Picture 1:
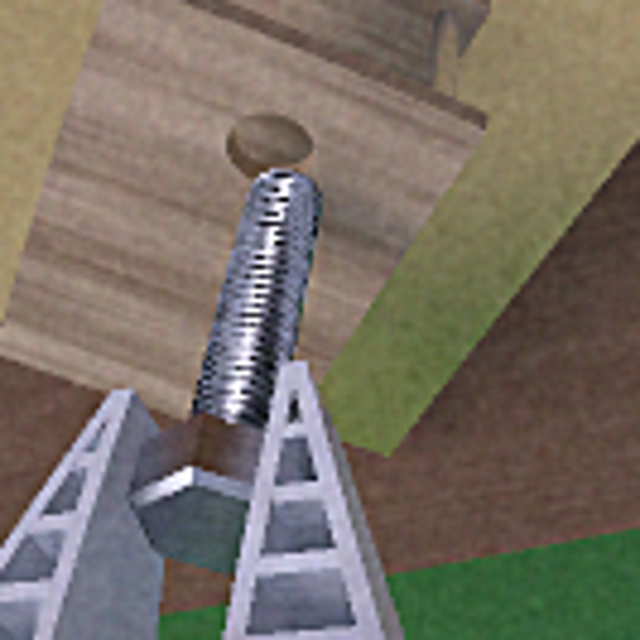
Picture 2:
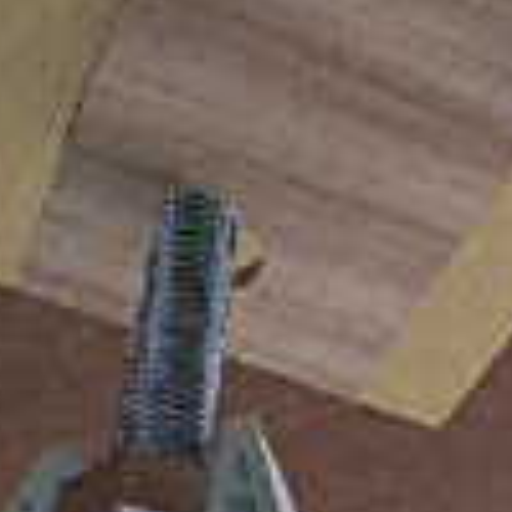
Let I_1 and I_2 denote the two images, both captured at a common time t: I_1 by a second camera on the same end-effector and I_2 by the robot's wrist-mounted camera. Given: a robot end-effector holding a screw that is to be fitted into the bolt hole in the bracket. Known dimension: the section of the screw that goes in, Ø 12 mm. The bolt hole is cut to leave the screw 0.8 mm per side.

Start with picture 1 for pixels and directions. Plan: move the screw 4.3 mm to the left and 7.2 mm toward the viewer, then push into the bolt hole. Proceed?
Yes. It's already straight, so go ahead.
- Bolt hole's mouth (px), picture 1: [270, 149]
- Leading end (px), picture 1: [286, 197]
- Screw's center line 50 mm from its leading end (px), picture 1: [229, 446]
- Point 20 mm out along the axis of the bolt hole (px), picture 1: [247, 233]
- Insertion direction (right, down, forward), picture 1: [0.03, -0.78, 0.62]
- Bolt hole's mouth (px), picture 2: [218, 256]
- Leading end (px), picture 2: [198, 219]
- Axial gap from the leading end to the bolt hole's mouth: 1.5 mm
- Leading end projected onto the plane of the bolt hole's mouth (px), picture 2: [199, 213]
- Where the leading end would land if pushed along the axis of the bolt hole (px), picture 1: [287, 191]
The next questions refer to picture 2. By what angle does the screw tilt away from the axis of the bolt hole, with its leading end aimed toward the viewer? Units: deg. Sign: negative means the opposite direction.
0.0
